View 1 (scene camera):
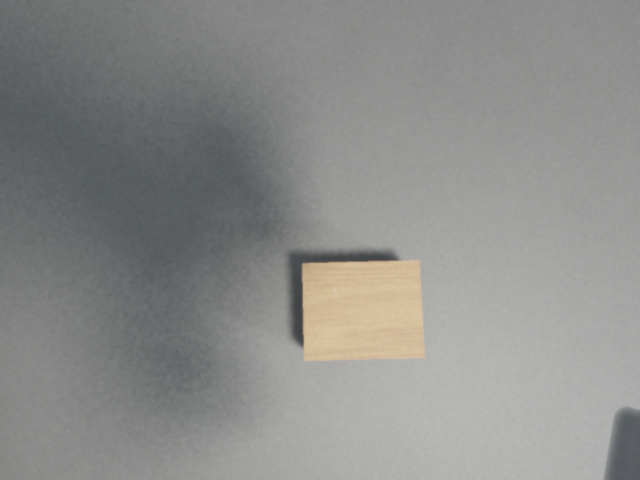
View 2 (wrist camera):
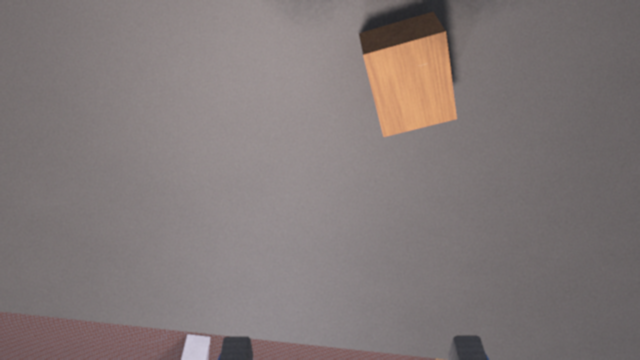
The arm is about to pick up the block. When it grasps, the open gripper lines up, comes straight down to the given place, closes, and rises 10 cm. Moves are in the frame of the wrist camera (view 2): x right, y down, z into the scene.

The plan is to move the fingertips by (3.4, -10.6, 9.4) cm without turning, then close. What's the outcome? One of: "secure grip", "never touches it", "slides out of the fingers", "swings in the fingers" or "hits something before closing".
secure grip

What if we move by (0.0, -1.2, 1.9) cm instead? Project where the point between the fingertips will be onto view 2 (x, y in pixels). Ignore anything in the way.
(347, 288)

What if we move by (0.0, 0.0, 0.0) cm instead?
(351, 347)

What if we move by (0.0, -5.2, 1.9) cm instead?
(347, 167)
